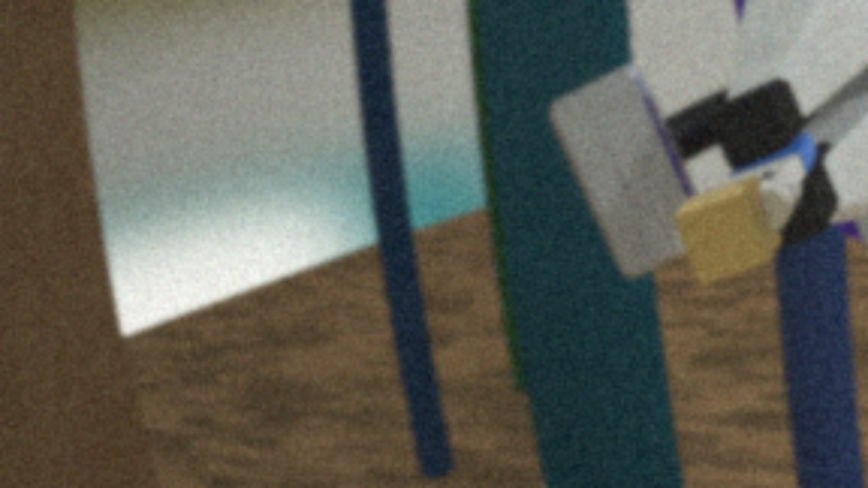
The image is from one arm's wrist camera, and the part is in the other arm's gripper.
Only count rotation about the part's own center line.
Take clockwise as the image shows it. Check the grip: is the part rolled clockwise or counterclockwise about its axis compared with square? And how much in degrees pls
5 deg clockwise

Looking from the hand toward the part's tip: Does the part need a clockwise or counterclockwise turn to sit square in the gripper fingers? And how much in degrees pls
5 deg clockwise

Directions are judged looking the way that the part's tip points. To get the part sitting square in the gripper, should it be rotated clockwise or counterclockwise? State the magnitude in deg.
5 deg clockwise
